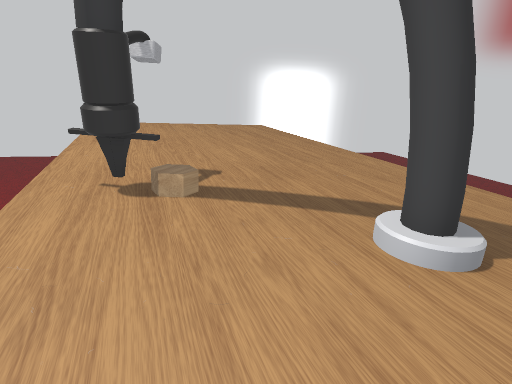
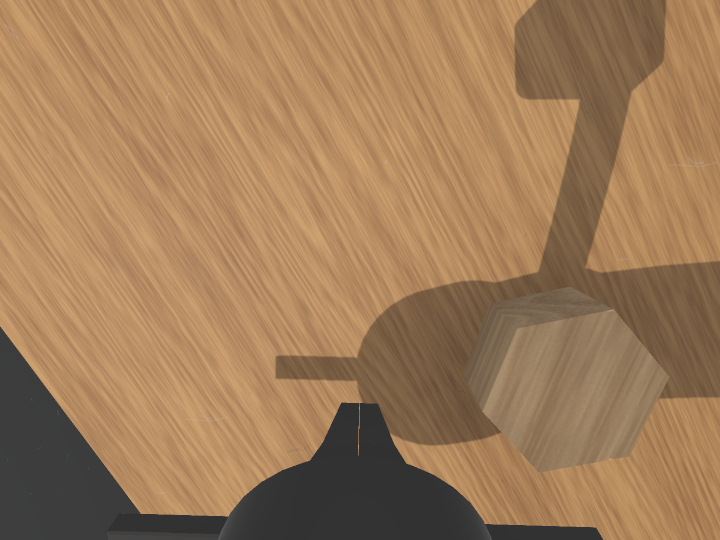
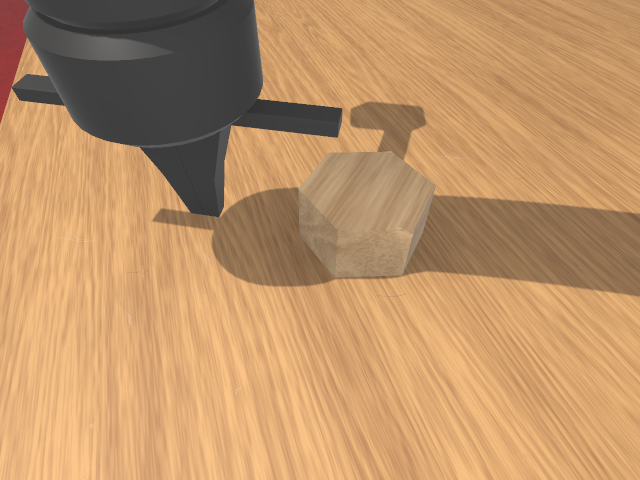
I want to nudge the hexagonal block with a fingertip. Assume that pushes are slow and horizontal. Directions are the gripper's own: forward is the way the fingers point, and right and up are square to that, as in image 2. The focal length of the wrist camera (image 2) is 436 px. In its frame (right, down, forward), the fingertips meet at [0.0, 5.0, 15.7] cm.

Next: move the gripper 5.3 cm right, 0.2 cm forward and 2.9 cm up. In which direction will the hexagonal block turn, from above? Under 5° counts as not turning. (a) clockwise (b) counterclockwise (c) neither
a

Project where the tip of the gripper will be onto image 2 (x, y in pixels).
[516, 337]

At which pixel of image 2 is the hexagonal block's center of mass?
[555, 374]

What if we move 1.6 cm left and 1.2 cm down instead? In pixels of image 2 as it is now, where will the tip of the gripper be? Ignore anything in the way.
[315, 436]

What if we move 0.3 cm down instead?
[359, 417]
